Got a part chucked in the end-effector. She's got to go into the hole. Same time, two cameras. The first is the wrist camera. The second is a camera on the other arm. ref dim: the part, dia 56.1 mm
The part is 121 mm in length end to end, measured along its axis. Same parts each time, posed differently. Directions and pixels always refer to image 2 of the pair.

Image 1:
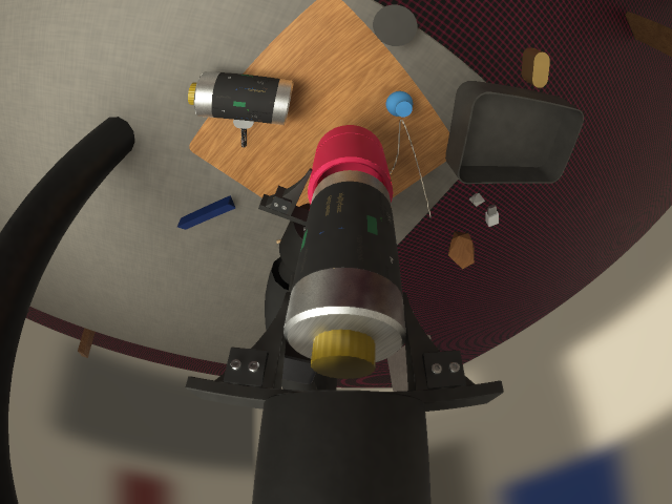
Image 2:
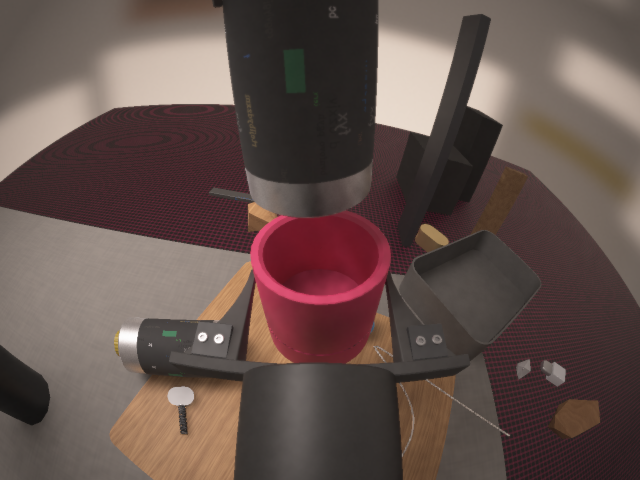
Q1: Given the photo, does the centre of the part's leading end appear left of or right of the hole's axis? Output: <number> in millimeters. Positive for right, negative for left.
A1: -4.9
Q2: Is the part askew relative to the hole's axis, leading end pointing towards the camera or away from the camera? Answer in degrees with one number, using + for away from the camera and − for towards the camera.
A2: 0.2
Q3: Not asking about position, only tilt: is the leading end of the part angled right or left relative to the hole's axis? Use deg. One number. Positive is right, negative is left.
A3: 2.1
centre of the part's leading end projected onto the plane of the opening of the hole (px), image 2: (311,231)

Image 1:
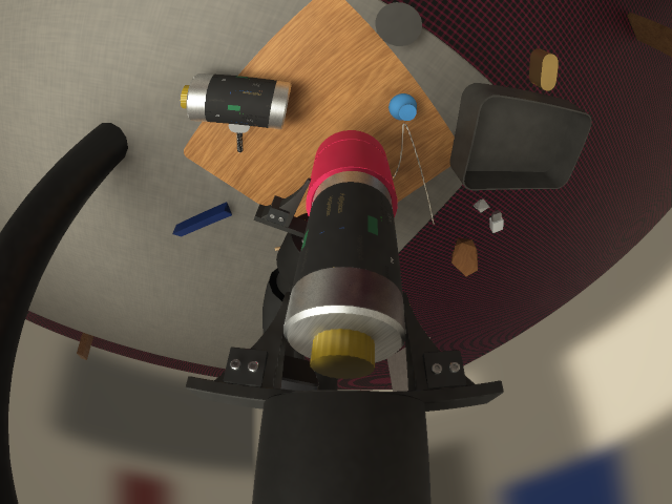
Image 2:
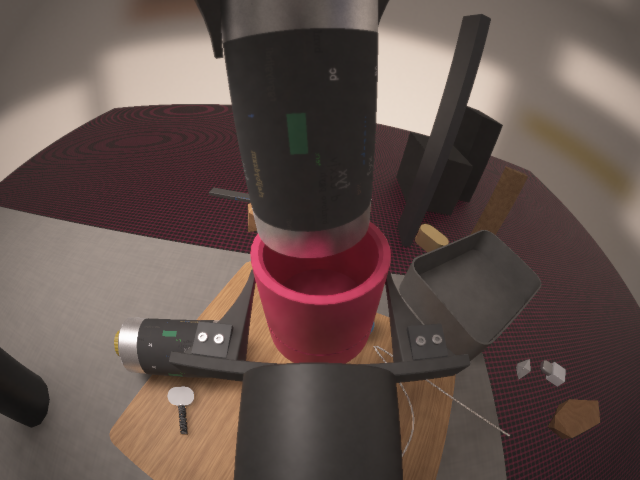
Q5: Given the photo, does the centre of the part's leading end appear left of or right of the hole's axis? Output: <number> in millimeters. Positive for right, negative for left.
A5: -3.9
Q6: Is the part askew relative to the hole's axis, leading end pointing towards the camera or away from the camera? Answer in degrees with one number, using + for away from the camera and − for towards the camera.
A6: 0.1
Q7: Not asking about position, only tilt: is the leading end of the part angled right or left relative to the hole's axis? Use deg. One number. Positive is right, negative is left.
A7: 2.7
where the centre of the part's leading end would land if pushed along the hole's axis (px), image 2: (313,234)
